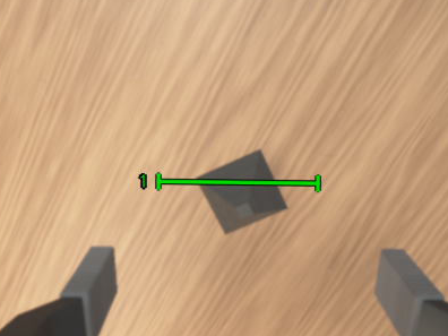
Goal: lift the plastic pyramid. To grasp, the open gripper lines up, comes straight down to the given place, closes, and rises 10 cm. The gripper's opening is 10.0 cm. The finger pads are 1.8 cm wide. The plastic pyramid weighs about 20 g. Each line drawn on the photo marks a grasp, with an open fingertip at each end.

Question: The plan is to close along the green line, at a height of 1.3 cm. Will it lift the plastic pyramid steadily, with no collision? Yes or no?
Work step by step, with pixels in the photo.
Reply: Open fingertips: (158, 181) and (317, 183)
Way in: clear.
The fingers overlap it by 1.1 cm from their tips.
They meet a corner or a slope.
That's too steep for friction to hold.
Answer: No
